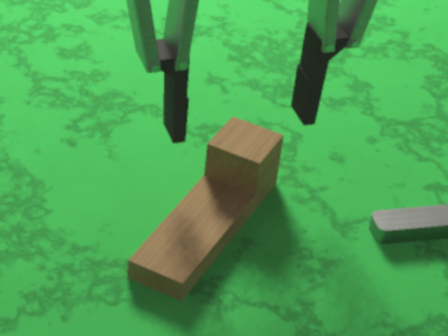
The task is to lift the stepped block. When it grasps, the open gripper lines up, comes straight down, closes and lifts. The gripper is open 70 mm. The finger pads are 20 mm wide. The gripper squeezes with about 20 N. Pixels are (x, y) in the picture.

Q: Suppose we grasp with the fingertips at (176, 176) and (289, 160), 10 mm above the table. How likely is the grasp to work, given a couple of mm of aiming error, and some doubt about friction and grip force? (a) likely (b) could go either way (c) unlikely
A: b
